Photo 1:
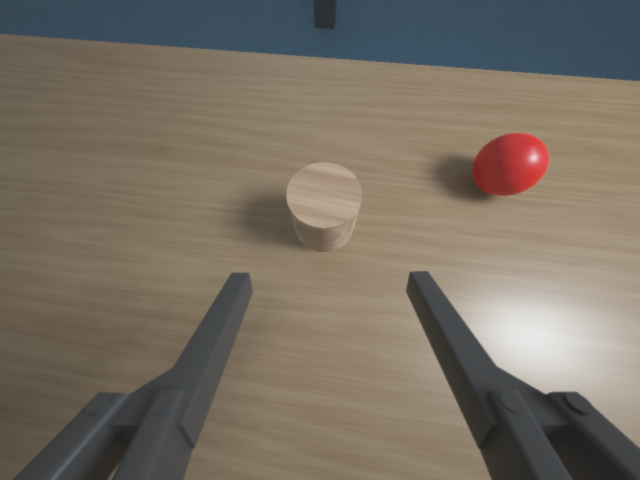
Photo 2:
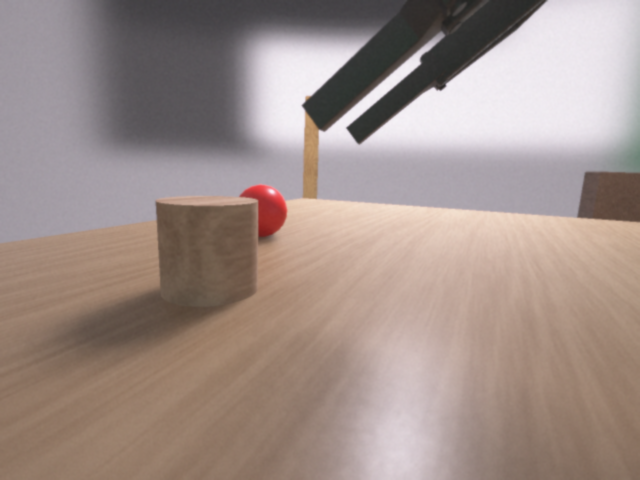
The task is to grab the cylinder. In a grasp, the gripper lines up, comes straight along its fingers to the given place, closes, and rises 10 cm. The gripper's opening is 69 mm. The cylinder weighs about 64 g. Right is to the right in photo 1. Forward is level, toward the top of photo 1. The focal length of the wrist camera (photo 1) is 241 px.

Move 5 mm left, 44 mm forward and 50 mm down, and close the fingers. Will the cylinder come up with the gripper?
No

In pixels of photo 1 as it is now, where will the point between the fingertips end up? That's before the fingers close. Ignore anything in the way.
(319, 233)

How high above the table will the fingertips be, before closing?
37 mm
